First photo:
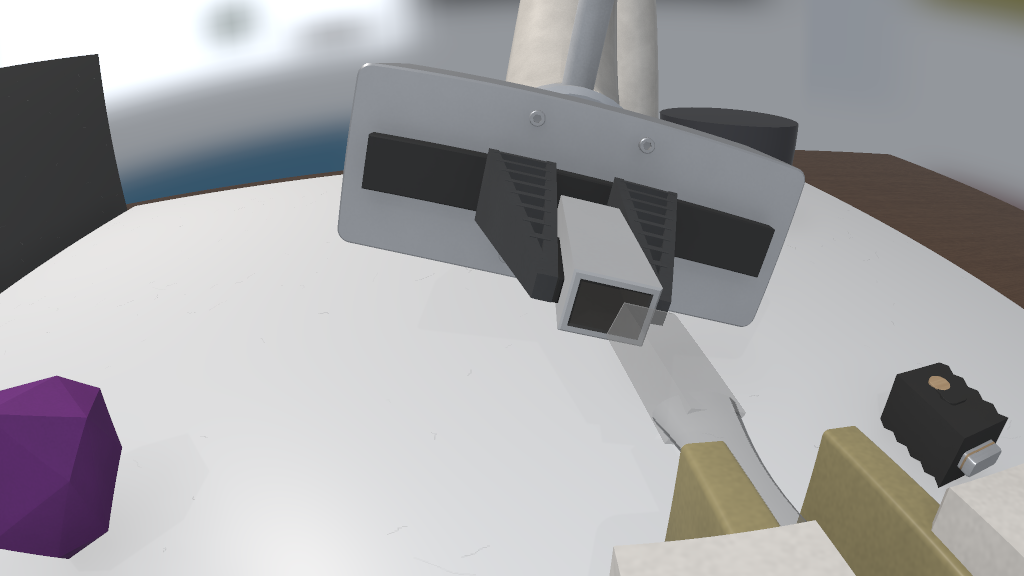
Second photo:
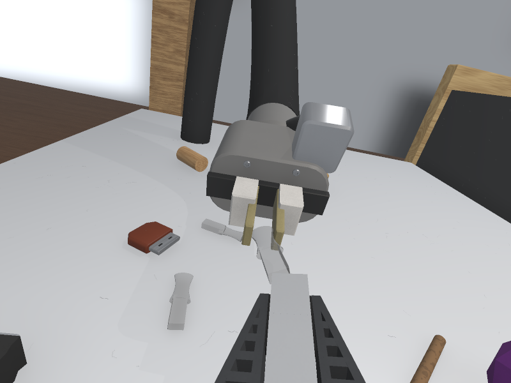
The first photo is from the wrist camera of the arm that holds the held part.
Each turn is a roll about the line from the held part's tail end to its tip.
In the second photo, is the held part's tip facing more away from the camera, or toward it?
toward

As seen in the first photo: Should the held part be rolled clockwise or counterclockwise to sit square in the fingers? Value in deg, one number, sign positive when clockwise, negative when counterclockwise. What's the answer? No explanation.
-22
